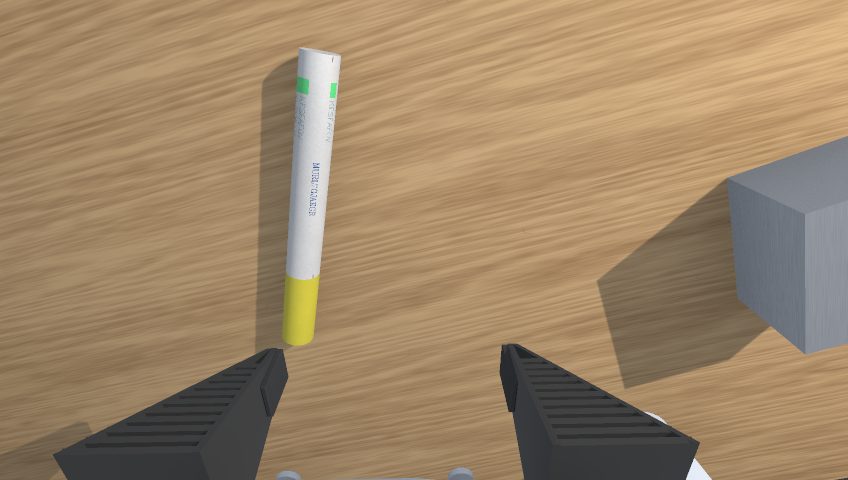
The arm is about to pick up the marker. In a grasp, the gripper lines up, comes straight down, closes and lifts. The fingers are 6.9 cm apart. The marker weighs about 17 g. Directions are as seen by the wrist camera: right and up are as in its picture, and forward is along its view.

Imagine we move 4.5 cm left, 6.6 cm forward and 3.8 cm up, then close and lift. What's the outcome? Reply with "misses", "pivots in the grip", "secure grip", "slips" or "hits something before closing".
secure grip

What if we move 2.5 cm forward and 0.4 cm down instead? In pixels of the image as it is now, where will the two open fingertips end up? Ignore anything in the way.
(307, 354) and (488, 351)

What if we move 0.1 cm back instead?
(285, 363) and (500, 358)
